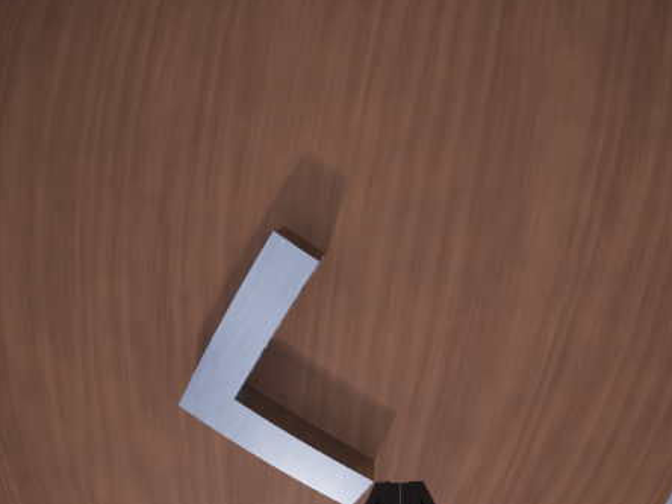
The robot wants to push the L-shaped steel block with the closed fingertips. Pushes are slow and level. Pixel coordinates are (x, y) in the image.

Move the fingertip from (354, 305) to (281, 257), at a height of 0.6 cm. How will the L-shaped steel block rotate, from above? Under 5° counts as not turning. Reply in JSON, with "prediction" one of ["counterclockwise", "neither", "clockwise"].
{"prediction": "counterclockwise"}
